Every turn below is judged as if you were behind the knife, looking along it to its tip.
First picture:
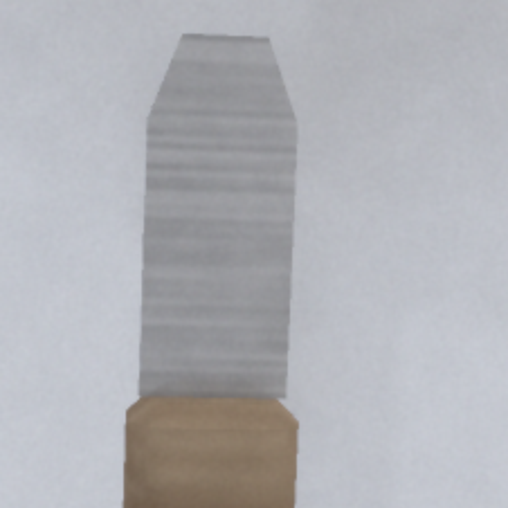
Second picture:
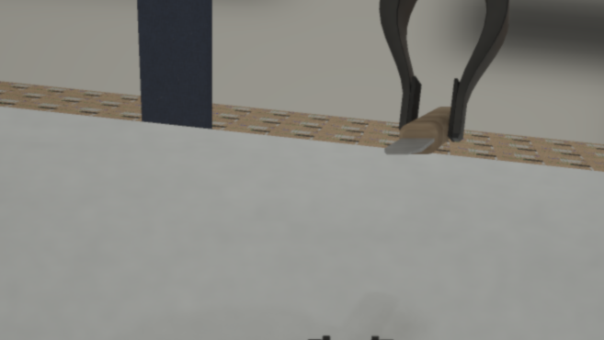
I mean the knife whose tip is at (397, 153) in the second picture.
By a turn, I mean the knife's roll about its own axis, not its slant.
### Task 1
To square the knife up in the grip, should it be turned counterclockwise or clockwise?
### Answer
counterclockwise
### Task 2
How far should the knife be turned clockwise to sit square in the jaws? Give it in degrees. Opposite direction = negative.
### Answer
-6
